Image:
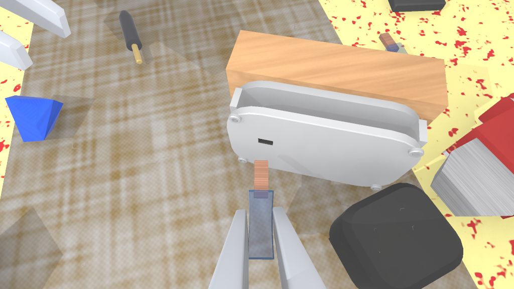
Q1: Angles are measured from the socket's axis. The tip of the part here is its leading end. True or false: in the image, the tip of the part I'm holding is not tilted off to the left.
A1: False
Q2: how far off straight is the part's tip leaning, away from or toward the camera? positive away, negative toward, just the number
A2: -9.4°
